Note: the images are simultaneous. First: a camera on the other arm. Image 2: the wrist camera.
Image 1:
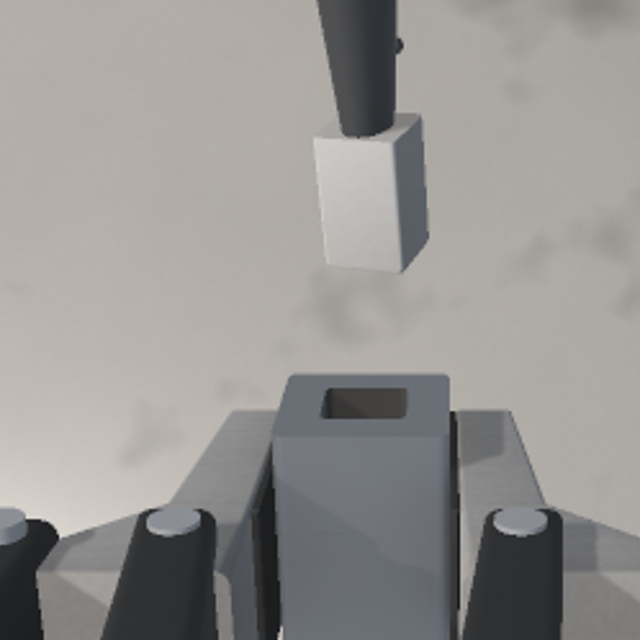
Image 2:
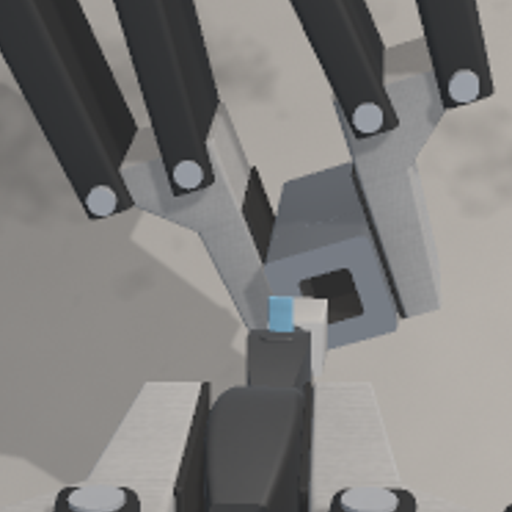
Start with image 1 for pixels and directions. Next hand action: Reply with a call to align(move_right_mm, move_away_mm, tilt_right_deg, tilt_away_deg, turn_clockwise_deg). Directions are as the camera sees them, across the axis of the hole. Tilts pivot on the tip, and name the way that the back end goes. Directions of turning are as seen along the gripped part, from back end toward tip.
align(-1.7, 5.2, 3, 9, -18)
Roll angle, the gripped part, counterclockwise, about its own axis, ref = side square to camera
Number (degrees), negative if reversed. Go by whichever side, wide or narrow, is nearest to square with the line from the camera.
-22.6
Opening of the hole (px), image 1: (365, 402)
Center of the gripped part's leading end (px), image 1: (378, 254)
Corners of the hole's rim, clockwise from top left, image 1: (326, 387), (408, 387), (406, 419), (318, 419)
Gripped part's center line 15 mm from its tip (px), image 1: (366, 101)
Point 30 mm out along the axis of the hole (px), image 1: (357, 113)
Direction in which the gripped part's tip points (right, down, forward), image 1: [0.05, 0.85, 0.52]
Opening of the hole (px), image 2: (331, 297)
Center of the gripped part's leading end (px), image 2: (302, 322)
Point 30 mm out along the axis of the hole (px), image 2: (320, 389)
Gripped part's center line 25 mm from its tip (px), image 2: (287, 377)
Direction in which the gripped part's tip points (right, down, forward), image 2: [0.09, -0.34, 0.93]
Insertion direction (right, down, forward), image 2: [0.08, -0.50, 0.86]
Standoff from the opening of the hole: 17.5 mm
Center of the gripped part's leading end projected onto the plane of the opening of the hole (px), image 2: (309, 273)
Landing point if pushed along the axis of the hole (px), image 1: (381, 421)
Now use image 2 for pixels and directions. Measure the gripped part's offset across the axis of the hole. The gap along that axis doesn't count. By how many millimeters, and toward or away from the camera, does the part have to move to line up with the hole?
3.8 mm away from the camera.
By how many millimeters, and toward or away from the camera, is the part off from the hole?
3.8 mm toward the camera.
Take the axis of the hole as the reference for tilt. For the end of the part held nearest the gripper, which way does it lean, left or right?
left
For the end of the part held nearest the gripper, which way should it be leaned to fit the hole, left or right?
right
